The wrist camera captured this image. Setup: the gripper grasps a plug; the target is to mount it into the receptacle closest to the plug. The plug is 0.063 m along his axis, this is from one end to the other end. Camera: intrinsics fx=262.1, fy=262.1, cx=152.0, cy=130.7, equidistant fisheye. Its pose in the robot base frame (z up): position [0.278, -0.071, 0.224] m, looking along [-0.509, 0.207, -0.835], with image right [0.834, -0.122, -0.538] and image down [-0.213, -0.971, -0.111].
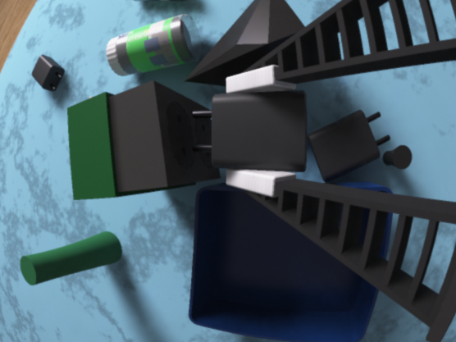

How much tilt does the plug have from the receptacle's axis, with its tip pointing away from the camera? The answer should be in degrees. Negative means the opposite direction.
4
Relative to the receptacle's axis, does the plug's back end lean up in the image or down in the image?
down
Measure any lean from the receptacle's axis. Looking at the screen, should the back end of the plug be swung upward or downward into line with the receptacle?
upward
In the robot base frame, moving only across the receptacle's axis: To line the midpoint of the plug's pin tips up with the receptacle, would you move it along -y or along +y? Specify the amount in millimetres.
0 mm
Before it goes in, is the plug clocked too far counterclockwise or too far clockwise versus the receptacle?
counterclockwise
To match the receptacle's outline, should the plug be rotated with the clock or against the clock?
with
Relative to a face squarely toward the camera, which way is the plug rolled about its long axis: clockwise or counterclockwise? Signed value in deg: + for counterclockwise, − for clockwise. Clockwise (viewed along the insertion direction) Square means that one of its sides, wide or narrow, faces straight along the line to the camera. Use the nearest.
0
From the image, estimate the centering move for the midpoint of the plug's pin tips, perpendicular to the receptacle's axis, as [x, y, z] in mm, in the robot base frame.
[0.0, 0.0, -2.2]
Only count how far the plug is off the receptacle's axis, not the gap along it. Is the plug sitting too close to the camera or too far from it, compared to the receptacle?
Too close
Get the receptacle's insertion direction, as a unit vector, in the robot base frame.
[-1.00, 0.00, 0.00]
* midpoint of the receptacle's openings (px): [181, 134]
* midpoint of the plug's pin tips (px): [193, 131]
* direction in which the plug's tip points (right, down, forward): [-0.83, 0.00, 0.56]
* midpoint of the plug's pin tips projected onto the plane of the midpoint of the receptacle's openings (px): [180, 134]
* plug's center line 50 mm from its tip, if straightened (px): [279, 110]
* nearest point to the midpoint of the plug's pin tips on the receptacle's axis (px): [194, 131]
